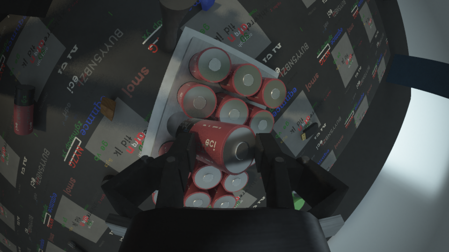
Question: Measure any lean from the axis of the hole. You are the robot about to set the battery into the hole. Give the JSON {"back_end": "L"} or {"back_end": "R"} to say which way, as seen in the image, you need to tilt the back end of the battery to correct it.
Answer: {"back_end": "L"}
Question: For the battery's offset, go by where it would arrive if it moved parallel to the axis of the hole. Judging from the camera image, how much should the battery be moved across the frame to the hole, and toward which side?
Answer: 6.0 mm toward the left
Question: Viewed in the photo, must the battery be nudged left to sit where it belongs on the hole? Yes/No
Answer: Yes
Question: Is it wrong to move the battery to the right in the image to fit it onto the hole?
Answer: Yes
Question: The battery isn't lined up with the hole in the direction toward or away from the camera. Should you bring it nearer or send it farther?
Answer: Farther
